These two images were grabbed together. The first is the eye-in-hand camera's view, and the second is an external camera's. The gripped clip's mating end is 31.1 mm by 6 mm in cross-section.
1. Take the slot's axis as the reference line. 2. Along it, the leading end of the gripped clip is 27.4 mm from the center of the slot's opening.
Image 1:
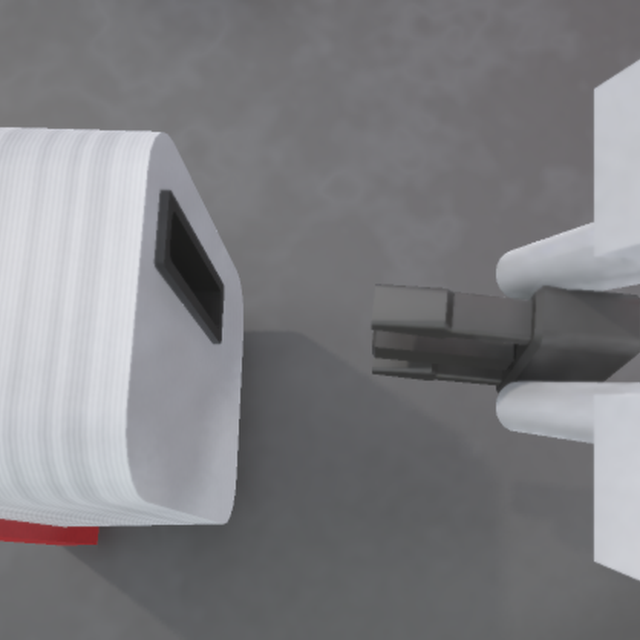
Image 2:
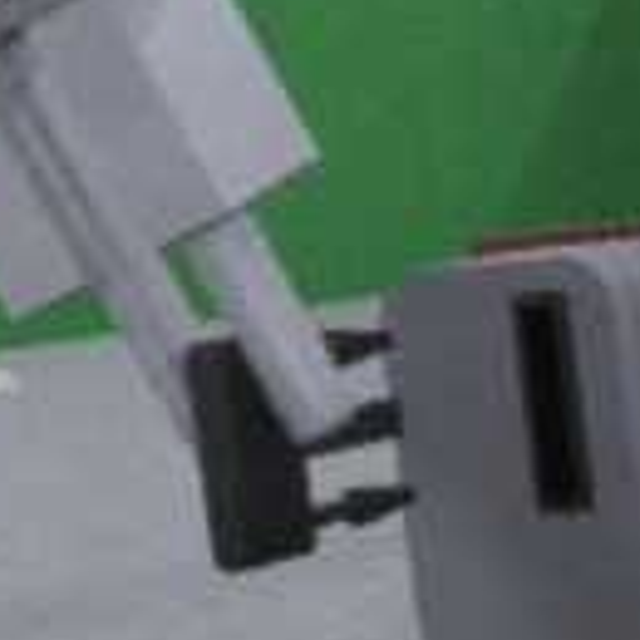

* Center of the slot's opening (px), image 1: (199, 277)
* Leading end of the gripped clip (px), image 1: (373, 333)
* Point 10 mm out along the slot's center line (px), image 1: (263, 278)
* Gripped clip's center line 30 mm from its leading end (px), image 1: (563, 352)
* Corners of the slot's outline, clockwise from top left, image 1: (172, 207), (221, 292), (219, 331), (168, 257)
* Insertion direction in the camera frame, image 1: [-1.00, 0.00, -0.09]
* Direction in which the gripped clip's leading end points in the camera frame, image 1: [-0.99, -0.09, -0.08]
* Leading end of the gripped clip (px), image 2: (391, 416)
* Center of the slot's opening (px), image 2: (549, 403)
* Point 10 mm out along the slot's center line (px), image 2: (510, 412)
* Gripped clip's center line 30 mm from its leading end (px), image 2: (249, 449)
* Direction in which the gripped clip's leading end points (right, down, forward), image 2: [0.67, -0.08, 0.74]
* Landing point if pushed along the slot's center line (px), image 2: (500, 391)
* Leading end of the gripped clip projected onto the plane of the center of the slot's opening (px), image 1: (191, 332)
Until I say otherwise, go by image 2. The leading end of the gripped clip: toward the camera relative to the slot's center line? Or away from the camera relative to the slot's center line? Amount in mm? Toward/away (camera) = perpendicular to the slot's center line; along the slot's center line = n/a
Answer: Away, 10 mm
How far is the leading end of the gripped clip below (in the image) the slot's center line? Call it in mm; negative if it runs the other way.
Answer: -4
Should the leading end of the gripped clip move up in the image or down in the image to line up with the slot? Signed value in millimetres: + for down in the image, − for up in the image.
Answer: +4
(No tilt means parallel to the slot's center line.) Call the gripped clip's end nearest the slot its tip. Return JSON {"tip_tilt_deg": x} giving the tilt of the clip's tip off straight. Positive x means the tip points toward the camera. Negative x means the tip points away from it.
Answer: {"tip_tilt_deg": 5}
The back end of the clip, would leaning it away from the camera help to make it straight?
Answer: No
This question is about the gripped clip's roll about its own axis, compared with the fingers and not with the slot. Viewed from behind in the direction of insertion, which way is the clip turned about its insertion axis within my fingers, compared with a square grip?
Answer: Clockwise
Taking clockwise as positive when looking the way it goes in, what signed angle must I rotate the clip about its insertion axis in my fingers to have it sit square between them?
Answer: -14°
